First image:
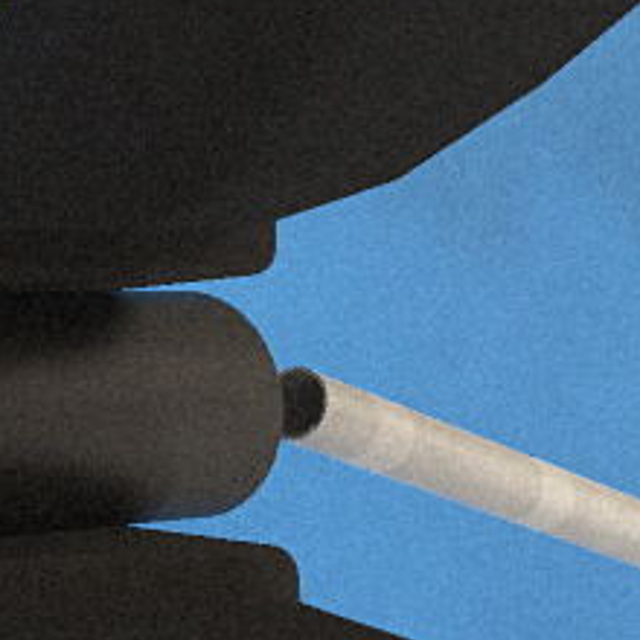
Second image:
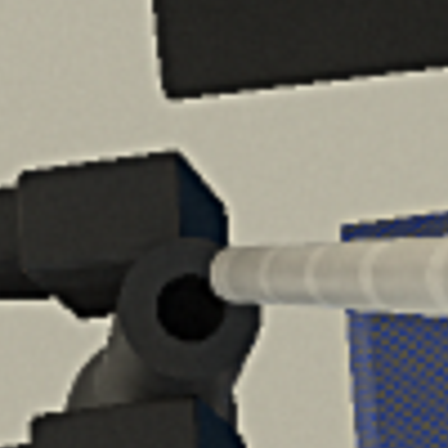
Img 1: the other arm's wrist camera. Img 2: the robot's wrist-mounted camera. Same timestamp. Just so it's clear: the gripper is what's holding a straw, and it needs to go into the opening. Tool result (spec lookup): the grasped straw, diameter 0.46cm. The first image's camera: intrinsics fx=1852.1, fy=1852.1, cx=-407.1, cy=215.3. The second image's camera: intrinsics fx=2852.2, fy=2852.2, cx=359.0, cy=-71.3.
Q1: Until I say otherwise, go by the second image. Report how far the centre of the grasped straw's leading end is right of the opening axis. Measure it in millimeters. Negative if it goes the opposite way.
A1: 3
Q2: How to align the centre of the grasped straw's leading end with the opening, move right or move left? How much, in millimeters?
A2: Left, 3 mm
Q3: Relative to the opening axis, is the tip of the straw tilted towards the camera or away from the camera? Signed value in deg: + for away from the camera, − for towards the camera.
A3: 13
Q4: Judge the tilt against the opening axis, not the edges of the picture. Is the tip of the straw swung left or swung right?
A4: It's swung left.
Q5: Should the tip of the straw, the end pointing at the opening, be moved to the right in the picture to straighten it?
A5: Yes
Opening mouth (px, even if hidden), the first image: (189, 403)
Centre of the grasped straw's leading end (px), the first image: (293, 403)
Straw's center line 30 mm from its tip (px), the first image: (564, 505)
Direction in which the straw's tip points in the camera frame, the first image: [-0.81, -0.28, -0.51]
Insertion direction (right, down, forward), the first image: [-0.86, -0.02, -0.52]
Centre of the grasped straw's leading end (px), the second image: (236, 274)
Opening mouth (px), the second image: (190, 308)
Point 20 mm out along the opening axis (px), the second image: (213, 245)
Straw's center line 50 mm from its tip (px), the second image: (362, 275)
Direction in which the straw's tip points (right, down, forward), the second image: [-0.21, 0.12, 0.97]
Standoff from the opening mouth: 12 mm
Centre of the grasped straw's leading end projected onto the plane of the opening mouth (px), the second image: (222, 310)
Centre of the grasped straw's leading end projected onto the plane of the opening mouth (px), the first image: (152, 411)
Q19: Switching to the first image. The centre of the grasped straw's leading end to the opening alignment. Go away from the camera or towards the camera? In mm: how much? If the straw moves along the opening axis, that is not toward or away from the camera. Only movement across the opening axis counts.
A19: Towards, 3 mm
